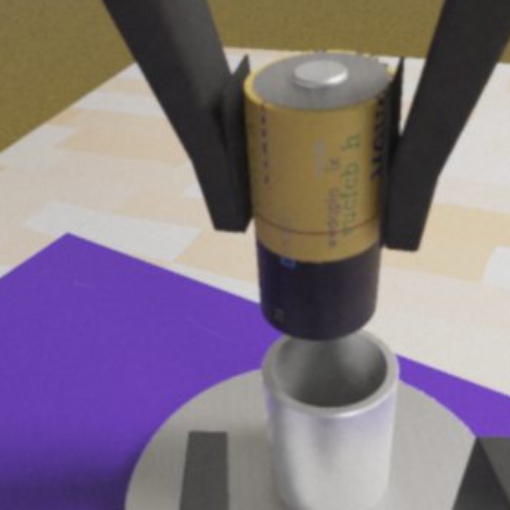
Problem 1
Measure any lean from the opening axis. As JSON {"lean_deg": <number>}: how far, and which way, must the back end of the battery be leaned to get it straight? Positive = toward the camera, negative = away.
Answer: {"lean_deg": -2}
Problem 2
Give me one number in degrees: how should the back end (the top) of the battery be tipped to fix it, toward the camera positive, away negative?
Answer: -2°
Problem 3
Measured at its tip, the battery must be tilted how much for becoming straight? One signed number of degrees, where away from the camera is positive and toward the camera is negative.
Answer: -2°
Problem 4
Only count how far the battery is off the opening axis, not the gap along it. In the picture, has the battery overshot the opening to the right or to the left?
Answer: It has overshot to the left.
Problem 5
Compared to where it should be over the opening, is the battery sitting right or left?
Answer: left
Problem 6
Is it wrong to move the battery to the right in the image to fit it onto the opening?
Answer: No
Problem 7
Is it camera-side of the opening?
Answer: No.
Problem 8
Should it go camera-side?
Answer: Yes.
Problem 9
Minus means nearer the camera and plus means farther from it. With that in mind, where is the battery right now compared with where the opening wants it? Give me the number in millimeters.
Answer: +3.8 mm
